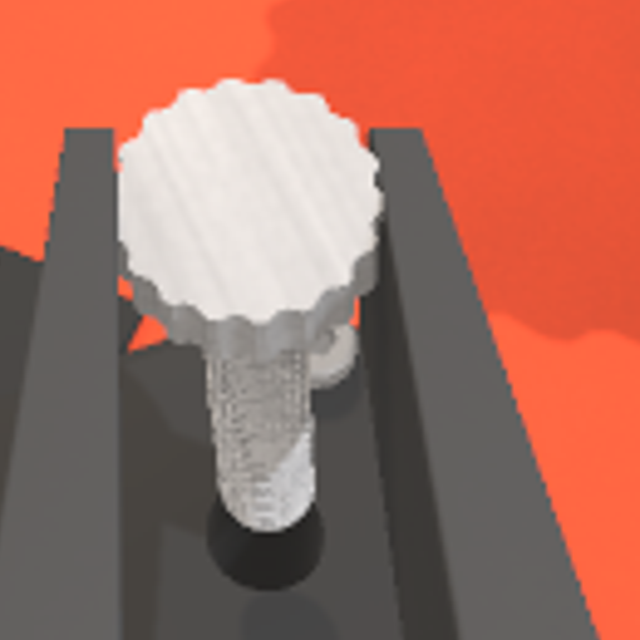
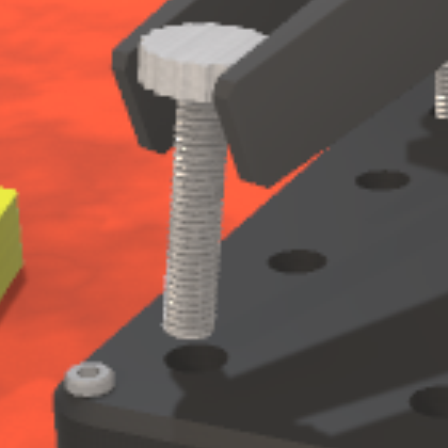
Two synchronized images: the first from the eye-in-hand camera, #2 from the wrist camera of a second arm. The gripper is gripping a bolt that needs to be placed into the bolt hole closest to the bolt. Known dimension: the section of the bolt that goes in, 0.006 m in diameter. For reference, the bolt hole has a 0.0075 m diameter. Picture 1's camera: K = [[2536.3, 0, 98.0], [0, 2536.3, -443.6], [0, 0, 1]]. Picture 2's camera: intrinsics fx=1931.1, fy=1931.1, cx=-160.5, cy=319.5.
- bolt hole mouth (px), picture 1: (265, 533)
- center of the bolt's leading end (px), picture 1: (267, 486)
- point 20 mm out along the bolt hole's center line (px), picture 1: (280, 359)
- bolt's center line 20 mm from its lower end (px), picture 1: (255, 327)
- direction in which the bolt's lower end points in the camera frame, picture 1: [0.08, 0.70, 0.71]
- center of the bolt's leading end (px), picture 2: (188, 328)
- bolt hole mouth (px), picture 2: (196, 358)
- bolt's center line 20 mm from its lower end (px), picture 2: (199, 166)
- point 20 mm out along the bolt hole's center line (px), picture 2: (187, 197)
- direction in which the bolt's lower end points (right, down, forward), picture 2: [0.02, 0.90, 0.44]
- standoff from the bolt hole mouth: 4 mm
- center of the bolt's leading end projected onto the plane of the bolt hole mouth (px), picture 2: (190, 360)
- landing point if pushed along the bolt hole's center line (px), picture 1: (264, 519)
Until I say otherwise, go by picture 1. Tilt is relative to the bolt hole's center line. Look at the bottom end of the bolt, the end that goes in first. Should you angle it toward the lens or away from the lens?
toward
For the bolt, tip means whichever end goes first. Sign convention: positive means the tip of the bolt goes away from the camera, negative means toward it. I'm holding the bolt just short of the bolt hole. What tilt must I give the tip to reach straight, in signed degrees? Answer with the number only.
-5
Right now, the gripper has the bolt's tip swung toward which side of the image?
Right
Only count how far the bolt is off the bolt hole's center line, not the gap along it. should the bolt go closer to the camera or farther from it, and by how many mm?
closer to the camera, 1 mm
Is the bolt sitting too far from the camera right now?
Yes
